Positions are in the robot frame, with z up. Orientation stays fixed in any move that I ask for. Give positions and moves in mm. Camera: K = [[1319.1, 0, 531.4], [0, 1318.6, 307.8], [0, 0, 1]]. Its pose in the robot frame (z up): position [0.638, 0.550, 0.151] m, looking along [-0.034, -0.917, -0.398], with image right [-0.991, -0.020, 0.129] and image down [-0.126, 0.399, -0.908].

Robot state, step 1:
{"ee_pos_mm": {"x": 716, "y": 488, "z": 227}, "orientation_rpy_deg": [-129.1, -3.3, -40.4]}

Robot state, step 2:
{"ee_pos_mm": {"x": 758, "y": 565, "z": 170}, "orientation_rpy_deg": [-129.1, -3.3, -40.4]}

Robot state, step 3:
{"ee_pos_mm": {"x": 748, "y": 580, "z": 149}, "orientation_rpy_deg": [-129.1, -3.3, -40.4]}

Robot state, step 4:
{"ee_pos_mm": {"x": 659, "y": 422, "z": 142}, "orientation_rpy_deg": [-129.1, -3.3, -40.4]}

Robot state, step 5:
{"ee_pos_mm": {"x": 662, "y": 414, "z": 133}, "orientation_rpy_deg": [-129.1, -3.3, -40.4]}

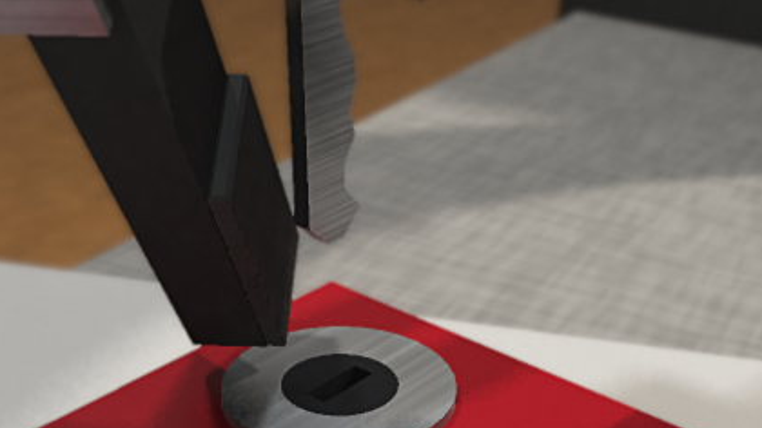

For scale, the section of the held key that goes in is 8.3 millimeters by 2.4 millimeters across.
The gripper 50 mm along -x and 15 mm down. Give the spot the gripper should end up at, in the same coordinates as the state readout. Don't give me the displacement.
{"x": 612, "y": 414, "z": 118}

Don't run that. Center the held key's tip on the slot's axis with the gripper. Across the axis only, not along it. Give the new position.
{"x": 661, "y": 414, "z": 133}

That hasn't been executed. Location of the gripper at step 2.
{"x": 758, "y": 565, "z": 170}
